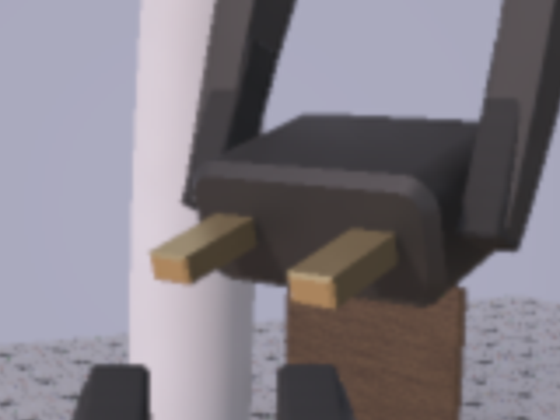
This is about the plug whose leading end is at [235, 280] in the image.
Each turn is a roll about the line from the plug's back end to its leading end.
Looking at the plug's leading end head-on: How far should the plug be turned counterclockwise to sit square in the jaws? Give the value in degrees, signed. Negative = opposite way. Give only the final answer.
0

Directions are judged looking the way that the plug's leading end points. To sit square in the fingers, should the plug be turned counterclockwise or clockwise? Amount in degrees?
0°
